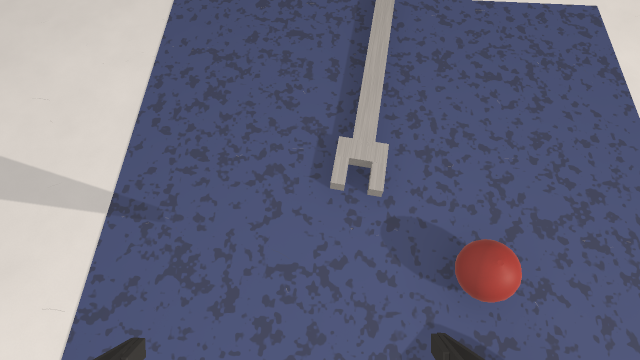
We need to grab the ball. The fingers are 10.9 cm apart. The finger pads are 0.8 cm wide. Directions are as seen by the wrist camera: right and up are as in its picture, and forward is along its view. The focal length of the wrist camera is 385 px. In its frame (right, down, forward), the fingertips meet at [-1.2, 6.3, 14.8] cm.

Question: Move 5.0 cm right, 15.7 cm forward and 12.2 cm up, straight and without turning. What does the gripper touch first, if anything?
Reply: Nothing
